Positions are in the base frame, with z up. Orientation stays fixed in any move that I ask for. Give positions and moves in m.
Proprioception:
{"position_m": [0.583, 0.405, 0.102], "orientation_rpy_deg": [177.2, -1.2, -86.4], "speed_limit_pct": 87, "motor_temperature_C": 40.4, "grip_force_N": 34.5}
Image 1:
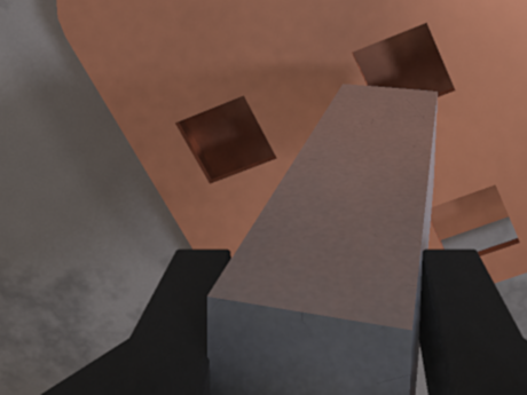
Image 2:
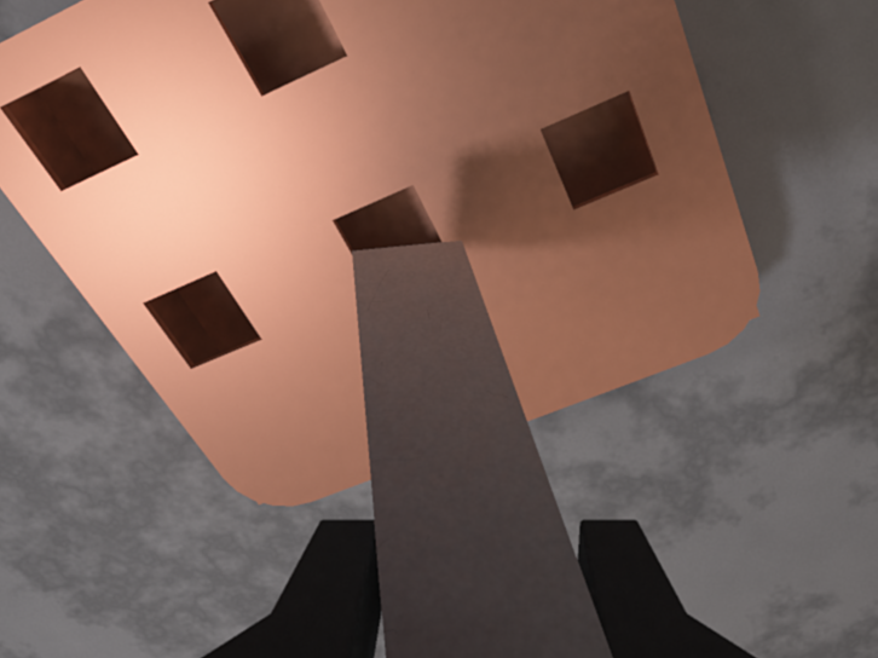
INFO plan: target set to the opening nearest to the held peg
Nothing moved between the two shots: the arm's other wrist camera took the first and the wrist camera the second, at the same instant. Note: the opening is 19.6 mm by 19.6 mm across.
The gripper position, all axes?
[0.583, 0.405, 0.102]
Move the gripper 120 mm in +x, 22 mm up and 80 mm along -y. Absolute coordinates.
[0.703, 0.325, 0.124]
